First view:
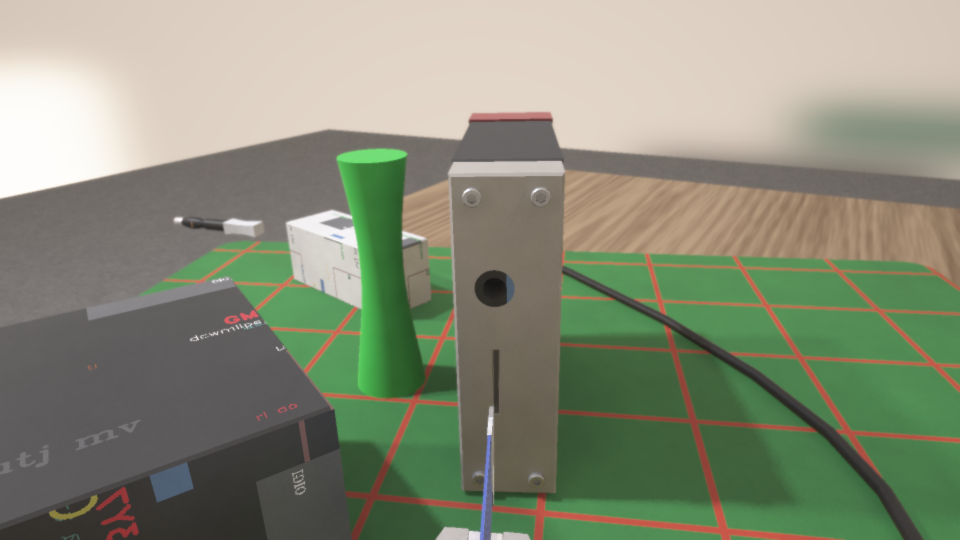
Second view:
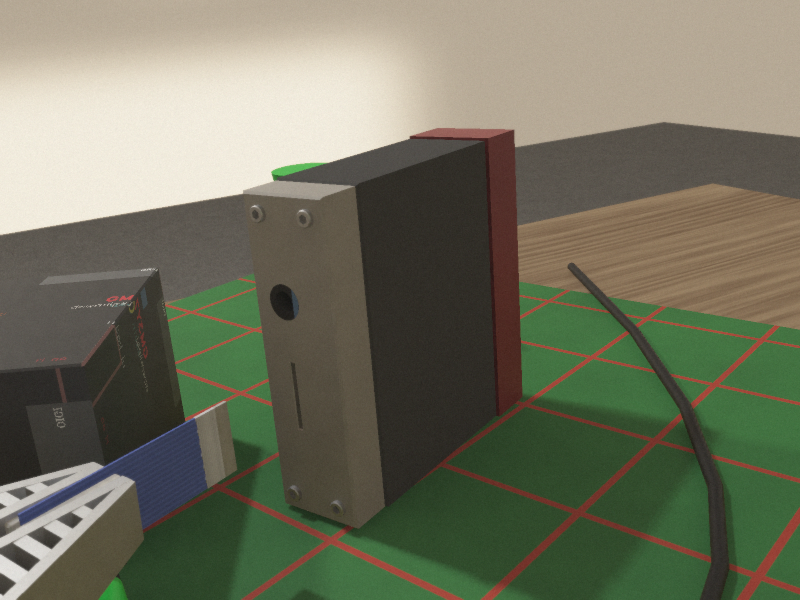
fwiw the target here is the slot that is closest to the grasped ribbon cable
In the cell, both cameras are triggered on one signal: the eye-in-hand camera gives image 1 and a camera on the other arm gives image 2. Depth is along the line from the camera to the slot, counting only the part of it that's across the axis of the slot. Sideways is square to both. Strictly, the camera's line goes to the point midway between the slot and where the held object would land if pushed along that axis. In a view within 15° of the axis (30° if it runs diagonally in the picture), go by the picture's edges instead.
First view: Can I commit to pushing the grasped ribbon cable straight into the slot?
Yes. It's lined up and straight, so slide it straight in.
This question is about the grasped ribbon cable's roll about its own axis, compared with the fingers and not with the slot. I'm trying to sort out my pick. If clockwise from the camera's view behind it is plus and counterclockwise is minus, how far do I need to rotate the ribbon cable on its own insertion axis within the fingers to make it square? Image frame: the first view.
4°
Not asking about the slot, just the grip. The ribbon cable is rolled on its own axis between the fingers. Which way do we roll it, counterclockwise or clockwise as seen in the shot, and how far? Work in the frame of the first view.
Clockwise, 4°
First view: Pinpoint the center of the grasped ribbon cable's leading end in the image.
(492, 442)
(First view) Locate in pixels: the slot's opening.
(495, 382)
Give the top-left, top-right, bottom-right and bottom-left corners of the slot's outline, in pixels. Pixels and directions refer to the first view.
(492, 350), (498, 350), (499, 414), (493, 414)
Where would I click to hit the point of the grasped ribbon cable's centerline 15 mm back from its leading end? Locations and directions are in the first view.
(489, 488)
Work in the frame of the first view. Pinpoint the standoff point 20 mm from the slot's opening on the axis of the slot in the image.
(492, 429)
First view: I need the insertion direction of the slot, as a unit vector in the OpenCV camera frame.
[0.06, -0.37, 0.93]
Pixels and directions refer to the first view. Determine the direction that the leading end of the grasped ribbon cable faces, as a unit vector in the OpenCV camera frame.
[0.07, -0.37, 0.93]
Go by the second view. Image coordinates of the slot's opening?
(296, 396)
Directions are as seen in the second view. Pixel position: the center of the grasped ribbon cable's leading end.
(230, 435)
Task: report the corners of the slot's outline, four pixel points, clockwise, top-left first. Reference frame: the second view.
(290, 363), (294, 364), (302, 429), (298, 428)
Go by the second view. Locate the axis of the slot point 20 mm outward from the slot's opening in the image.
(243, 428)
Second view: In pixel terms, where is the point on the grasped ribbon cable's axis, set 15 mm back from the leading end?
(184, 463)
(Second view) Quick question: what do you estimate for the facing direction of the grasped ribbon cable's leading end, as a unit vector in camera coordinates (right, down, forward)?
[0.57, -0.31, 0.76]
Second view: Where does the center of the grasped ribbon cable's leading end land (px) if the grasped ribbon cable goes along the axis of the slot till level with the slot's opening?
(296, 396)
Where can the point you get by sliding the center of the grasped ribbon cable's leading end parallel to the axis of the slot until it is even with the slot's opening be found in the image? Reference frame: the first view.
(496, 382)
